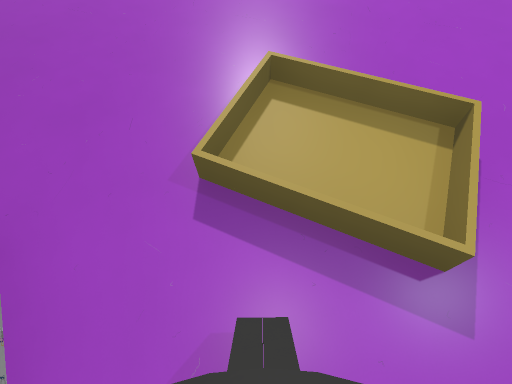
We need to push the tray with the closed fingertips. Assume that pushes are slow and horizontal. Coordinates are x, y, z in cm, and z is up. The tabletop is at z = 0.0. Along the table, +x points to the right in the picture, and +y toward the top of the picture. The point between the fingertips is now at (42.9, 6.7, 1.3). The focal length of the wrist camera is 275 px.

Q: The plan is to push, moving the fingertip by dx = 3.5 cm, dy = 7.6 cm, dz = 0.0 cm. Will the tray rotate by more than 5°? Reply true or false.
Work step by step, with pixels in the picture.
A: The push goes from (262, 332) to (323, 181).
In the picture, it goes mostly up.
The center of mass is at (337, 145). Projected to the push's height, it's at (339, 138).
The push's line passes through the center of mass.
Pushing up, through the center of mass, slides it with almost no turn.
Answer: false

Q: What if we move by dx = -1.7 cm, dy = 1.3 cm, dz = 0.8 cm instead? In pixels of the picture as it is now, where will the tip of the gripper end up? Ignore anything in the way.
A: (222, 295)
